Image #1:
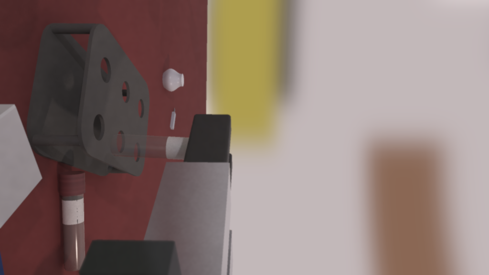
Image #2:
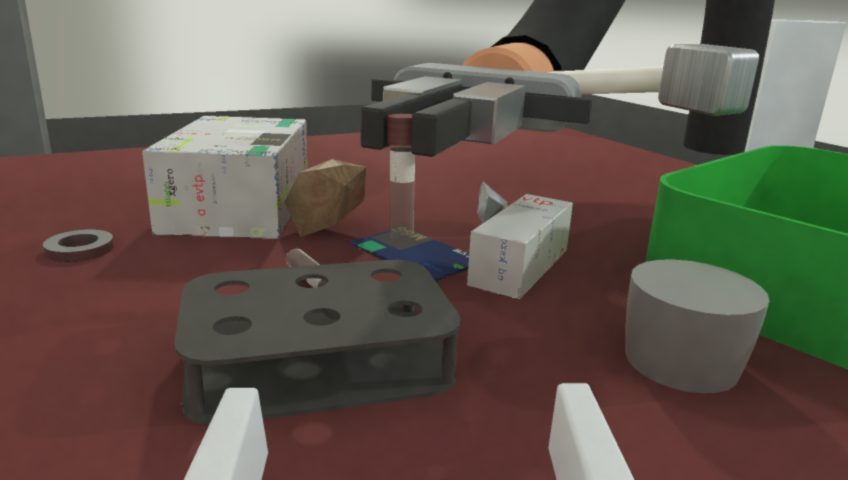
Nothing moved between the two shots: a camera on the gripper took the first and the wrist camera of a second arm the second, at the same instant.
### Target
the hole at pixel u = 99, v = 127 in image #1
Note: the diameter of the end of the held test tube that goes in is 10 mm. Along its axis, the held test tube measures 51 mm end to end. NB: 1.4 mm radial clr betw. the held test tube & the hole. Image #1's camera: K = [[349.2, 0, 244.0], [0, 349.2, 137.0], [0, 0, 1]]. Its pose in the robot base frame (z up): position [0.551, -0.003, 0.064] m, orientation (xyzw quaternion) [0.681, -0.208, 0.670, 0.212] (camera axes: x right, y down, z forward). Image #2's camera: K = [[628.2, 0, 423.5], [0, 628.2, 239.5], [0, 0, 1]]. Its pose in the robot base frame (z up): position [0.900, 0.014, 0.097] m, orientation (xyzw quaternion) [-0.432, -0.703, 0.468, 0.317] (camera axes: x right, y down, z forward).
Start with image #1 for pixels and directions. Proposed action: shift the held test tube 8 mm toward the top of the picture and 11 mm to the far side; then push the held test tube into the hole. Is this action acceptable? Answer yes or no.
No. Tilt the held test tube's rear end 2.3° toward the top of the picture, pivoting on its tip. Then make that move, and slide it straight in.
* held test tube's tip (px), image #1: [114, 144]
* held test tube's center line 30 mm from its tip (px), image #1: [180, 148]
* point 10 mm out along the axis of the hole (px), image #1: [119, 127]
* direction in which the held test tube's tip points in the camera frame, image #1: [-1.00, -0.05, 0.01]
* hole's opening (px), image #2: [386, 274]
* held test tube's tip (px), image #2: [401, 237]
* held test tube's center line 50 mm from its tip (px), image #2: [402, 117]
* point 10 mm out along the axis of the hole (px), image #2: [386, 252]
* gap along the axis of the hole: 12 mm
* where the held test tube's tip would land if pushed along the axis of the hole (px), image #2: [400, 263]
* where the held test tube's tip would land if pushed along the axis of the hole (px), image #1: [88, 144]
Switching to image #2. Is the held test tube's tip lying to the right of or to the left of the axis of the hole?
right
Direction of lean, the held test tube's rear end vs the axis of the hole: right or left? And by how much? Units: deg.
left, 1.2°
